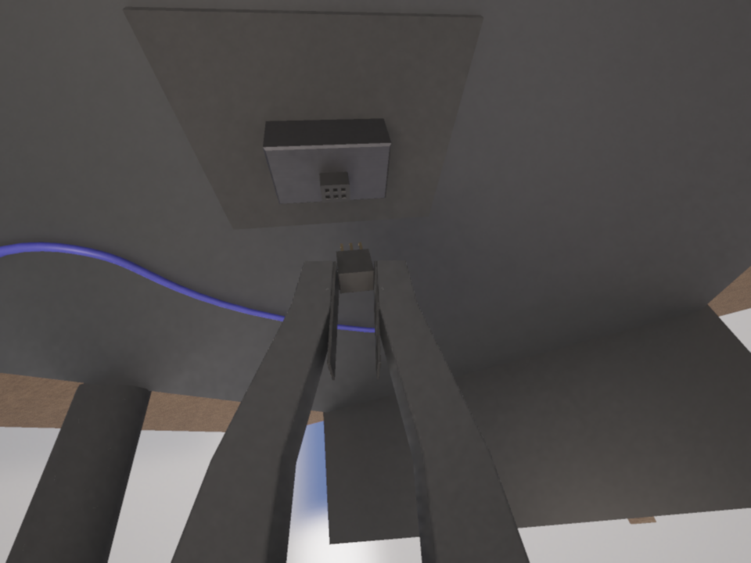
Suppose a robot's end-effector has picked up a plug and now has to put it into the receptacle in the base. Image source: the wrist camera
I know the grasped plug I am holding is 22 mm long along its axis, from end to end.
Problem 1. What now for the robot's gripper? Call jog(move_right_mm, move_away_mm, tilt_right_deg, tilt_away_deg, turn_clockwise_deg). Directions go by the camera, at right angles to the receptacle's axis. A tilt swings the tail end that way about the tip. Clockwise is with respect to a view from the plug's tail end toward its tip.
jog(-3.6, -0.3, -1, 19, 0)
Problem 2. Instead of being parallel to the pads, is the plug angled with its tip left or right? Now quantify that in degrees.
Left, 7 degrees
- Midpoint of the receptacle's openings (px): [335, 193]
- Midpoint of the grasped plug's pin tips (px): [351, 248]
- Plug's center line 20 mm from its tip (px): [356, 279]
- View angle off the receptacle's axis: 39 degrees
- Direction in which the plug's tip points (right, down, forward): [-0.15, -0.60, 0.78]
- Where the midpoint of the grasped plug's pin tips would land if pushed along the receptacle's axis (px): [343, 193]
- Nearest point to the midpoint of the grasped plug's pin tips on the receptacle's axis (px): [341, 248]
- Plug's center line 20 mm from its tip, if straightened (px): [356, 292]
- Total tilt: 19 degrees
